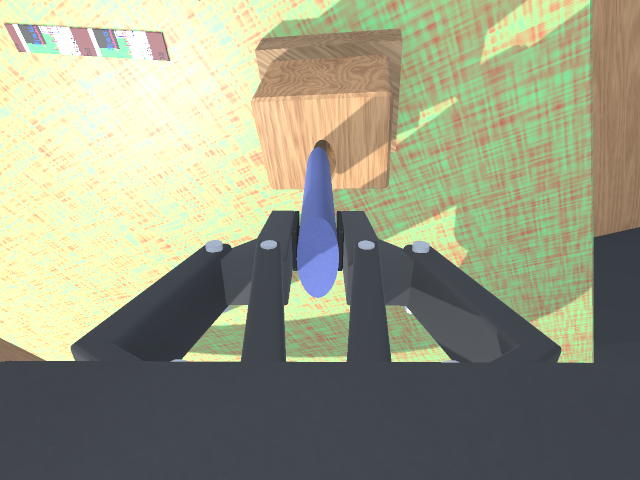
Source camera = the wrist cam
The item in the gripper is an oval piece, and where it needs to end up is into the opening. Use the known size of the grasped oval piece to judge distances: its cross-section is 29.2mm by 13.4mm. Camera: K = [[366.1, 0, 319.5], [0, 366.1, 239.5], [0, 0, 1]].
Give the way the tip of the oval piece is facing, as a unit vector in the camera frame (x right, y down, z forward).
[0.00, -0.44, 0.90]
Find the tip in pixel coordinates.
[318, 173]
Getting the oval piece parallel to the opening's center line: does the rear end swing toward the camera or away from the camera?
away
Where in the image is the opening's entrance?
[324, 162]
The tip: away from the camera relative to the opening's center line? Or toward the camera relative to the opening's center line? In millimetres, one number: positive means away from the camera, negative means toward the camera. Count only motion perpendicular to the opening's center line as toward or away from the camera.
0.7
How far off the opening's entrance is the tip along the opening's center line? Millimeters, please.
10.4 mm
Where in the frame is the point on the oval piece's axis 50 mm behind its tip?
[318, 205]
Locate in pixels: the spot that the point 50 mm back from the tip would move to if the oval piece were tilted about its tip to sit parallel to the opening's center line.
[307, 236]
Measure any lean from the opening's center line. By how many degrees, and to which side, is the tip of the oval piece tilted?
3° to the left
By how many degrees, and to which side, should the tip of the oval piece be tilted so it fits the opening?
3° to the right
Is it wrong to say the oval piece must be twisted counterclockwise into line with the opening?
No
